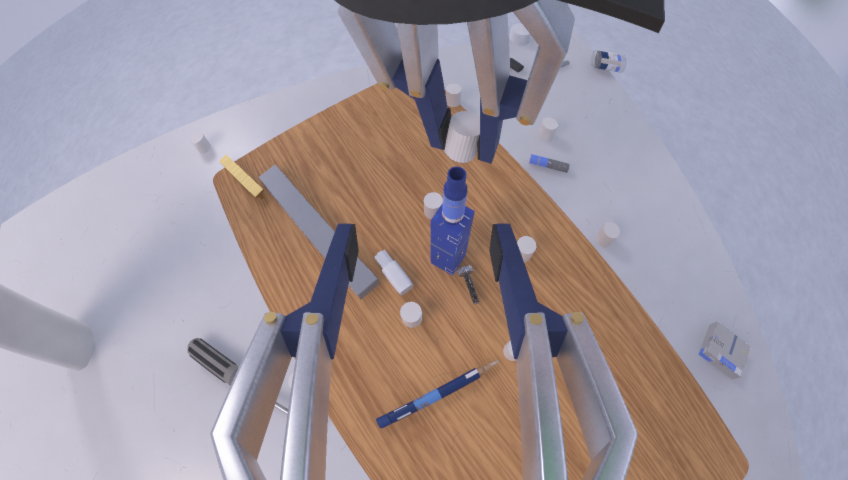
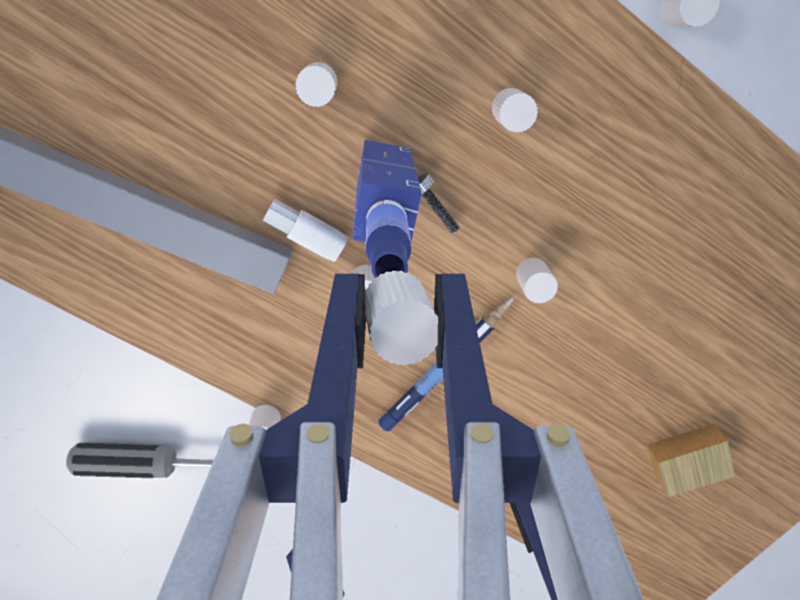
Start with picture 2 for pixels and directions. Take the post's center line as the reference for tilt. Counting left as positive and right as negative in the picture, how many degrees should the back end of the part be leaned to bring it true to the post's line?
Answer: 5°

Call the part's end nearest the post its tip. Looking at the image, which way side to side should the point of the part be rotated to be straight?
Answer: Right

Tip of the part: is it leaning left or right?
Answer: Left.

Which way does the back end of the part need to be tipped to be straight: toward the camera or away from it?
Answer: The back end needs to be tipped away from the camera.

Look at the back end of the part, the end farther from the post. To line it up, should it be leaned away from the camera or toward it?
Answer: Away

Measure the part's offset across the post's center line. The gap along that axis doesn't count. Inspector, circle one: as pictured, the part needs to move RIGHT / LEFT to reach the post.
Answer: Left

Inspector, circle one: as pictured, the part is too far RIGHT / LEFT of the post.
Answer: Right

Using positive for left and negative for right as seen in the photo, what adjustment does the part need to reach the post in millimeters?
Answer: +0.8 mm
